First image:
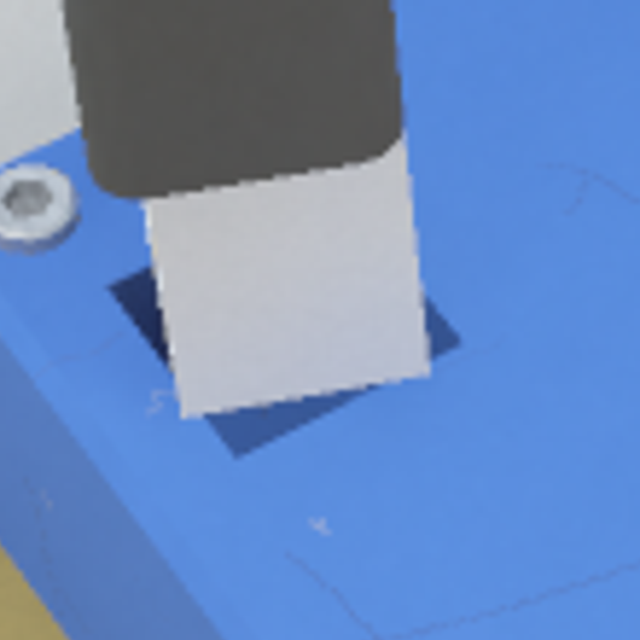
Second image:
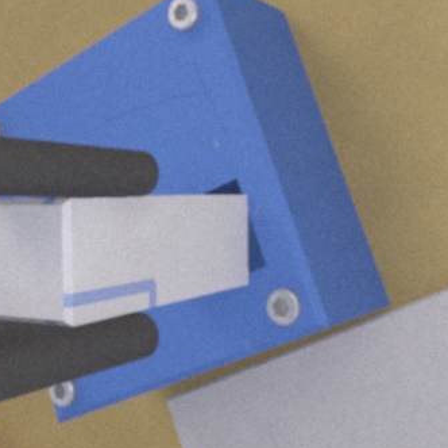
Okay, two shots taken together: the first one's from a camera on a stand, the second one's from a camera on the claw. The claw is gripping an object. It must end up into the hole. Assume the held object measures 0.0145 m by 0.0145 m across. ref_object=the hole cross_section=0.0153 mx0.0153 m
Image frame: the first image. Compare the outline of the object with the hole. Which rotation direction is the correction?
Counterclockwise

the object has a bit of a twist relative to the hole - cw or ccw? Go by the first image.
cw
